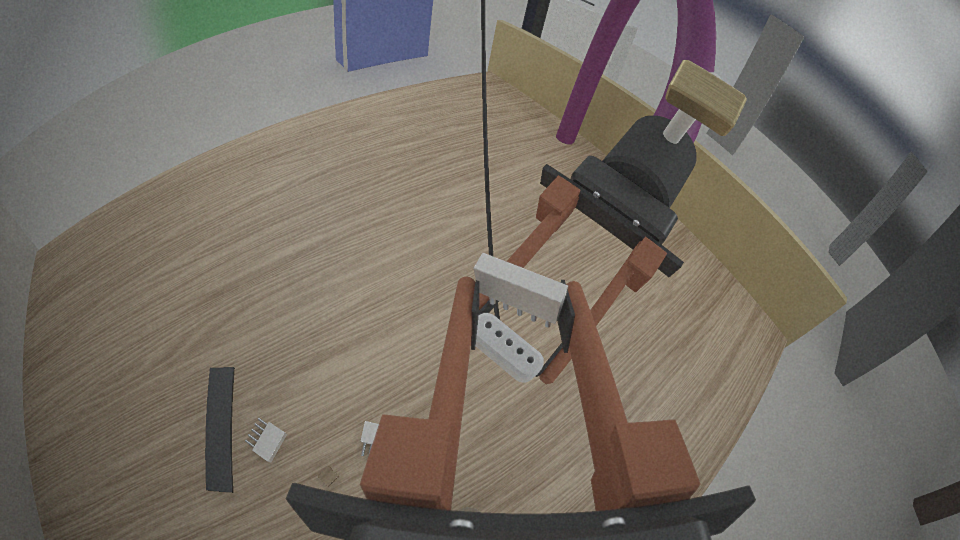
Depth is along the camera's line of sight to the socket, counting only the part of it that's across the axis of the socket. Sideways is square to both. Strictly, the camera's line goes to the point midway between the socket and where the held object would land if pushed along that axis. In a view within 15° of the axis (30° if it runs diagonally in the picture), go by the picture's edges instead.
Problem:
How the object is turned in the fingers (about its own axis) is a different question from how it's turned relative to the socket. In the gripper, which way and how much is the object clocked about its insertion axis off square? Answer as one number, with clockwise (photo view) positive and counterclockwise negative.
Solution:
24°
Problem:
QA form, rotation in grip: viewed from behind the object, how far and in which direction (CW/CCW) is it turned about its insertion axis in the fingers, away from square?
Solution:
24° CW
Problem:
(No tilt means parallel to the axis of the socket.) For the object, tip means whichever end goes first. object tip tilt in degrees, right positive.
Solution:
8
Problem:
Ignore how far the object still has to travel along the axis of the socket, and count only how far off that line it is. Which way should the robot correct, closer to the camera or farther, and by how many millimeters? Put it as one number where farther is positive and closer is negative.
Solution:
-10.6 mm
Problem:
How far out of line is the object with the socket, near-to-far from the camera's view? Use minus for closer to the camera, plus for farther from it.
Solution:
+10.6 mm
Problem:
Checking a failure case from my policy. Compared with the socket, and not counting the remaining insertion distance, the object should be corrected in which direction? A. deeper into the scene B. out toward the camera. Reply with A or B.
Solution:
B
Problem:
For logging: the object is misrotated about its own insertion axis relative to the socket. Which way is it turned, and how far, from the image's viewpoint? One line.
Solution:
counterclockwise 14 degrees
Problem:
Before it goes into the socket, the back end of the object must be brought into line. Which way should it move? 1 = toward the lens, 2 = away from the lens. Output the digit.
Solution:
1
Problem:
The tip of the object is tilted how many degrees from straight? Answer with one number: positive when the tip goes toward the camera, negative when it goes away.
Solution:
+2°
